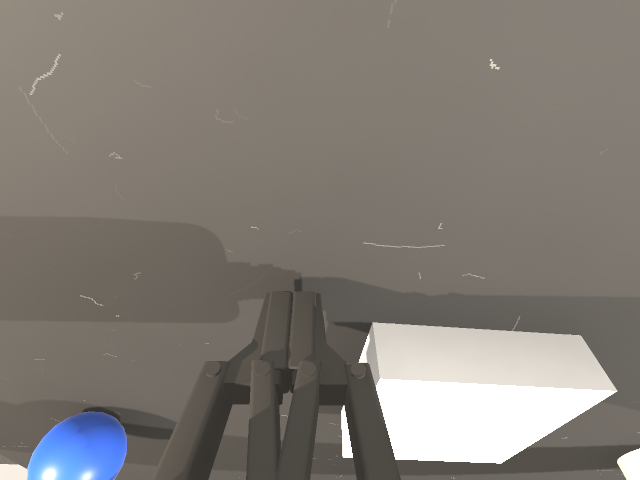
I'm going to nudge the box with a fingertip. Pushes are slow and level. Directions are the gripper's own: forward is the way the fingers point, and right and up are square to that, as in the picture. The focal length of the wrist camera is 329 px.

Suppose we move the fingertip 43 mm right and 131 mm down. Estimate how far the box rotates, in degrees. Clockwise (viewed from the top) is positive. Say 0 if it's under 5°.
-17
